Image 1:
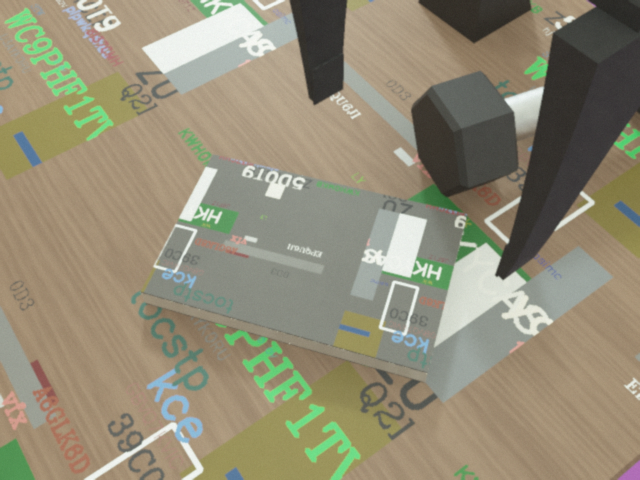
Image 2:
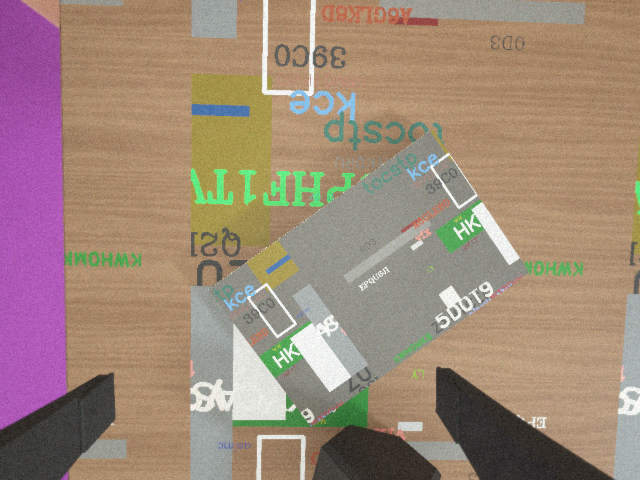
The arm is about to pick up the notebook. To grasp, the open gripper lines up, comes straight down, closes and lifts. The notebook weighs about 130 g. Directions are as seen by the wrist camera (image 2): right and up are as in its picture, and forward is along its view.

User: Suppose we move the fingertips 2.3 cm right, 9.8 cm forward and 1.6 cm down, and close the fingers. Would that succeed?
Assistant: No

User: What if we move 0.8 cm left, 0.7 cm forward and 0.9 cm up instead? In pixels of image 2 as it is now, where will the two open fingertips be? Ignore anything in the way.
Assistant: [102, 360] and [407, 354]

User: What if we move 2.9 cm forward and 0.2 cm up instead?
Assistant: [151, 362] and [415, 357]

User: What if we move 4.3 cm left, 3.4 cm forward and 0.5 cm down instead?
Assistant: [49, 377] and [307, 372]

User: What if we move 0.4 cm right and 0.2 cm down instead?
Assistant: [127, 403] and [448, 396]

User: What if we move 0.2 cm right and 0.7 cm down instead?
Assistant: [121, 417] and [441, 410]

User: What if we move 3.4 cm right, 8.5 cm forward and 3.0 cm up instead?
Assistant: [259, 278] and [456, 275]

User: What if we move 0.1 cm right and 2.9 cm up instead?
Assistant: [119, 306] and [439, 301]

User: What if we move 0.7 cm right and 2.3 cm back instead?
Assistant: [101, 426] and [484, 417]
